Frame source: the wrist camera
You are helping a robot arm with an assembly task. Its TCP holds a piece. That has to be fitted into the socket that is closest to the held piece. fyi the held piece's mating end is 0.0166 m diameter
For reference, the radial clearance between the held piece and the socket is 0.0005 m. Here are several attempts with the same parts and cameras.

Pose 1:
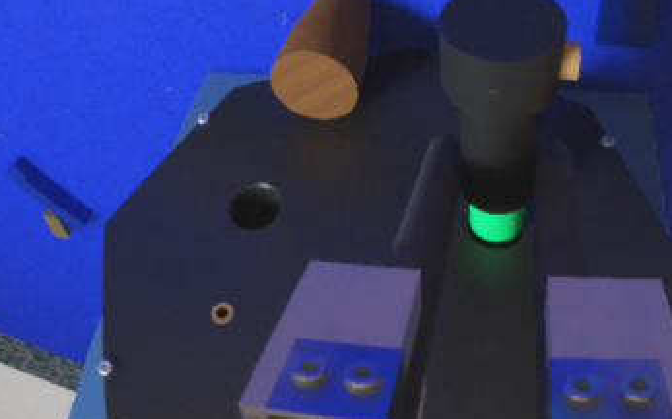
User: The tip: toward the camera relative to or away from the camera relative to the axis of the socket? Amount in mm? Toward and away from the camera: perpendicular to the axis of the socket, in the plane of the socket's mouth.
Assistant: 0 mm

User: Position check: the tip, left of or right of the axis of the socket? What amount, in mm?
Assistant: 0 mm

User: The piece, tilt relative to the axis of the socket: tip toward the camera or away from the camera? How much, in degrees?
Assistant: 0°

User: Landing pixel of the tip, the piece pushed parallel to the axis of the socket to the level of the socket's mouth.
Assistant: (496, 223)

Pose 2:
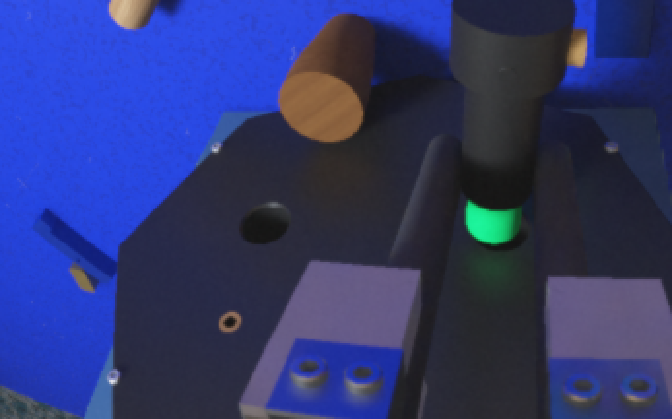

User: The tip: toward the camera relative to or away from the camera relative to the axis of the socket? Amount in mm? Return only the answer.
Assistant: Toward, 1 mm

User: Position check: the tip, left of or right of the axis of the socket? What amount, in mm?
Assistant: Left, 2 mm

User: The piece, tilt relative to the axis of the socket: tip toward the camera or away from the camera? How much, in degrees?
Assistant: Away, 1°

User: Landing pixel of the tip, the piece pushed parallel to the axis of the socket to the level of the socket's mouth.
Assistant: (494, 231)

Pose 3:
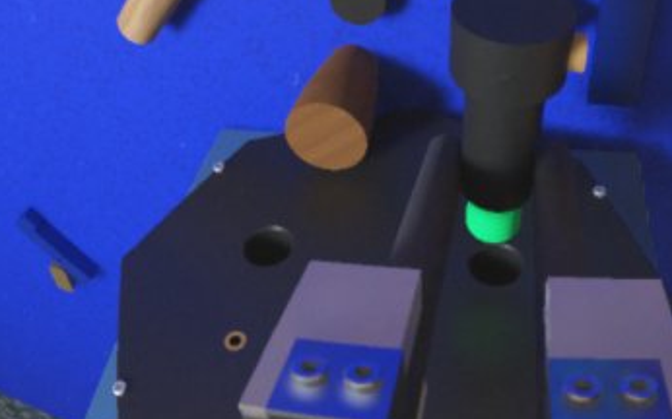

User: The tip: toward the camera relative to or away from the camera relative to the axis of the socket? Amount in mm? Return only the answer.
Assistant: Toward, 1 mm

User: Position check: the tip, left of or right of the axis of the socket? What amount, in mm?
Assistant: Left, 1 mm

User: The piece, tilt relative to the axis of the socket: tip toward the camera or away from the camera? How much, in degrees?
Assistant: Away, 4°

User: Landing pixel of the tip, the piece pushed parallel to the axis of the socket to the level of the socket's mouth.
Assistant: (492, 266)

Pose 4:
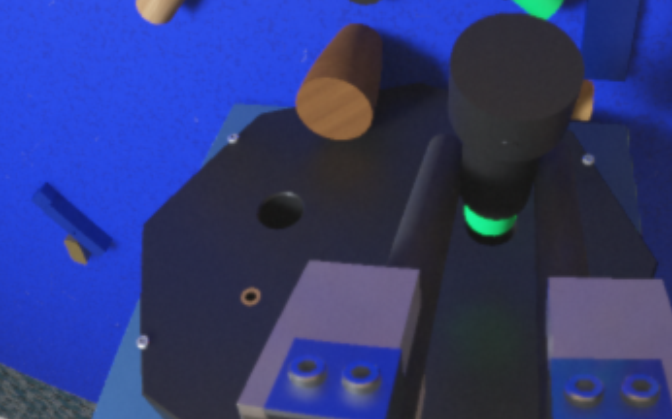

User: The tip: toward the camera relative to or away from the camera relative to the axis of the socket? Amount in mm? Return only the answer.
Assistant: Toward, 17 mm

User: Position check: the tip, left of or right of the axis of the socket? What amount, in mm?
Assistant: 0 mm

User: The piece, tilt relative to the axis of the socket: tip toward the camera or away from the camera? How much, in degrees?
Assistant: Away, 17°

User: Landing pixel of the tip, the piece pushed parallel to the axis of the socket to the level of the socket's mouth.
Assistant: (490, 262)

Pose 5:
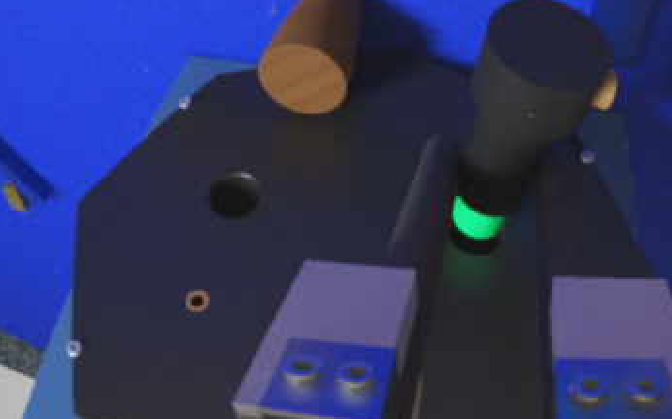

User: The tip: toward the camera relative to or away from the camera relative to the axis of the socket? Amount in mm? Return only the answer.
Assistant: Away, 2 mm

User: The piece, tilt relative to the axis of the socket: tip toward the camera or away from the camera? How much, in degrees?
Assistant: Away, 5°

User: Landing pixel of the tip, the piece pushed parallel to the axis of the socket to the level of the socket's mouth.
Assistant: (477, 225)

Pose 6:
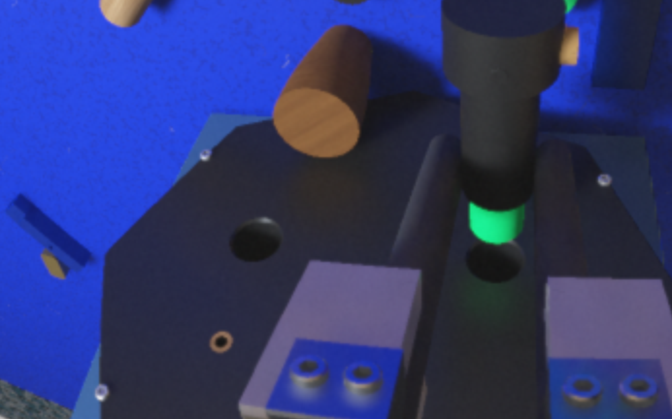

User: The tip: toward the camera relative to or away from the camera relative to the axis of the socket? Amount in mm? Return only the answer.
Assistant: Away, 5 mm

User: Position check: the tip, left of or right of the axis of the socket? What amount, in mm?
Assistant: 0 mm

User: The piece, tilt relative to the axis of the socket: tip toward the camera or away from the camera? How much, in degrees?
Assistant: 0°

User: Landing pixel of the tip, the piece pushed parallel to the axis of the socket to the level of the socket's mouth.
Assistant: (496, 246)

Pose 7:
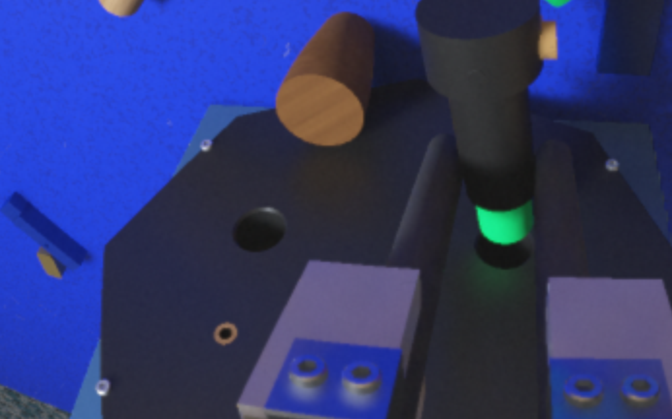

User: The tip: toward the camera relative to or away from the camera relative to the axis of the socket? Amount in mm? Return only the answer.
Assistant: Away, 4 mm

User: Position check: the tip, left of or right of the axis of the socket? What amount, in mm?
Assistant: 0 mm

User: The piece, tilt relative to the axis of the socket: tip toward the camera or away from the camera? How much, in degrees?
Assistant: 0°

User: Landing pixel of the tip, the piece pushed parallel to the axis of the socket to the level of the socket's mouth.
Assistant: (506, 235)

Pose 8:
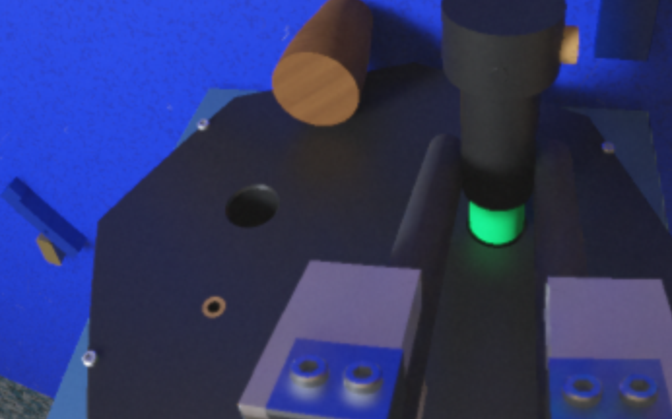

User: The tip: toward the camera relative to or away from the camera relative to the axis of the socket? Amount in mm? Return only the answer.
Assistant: 0 mm

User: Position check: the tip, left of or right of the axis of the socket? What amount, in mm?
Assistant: 0 mm

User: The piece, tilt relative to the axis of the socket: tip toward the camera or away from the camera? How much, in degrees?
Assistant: 0°

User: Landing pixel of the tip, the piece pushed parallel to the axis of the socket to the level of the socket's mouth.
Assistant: (497, 224)
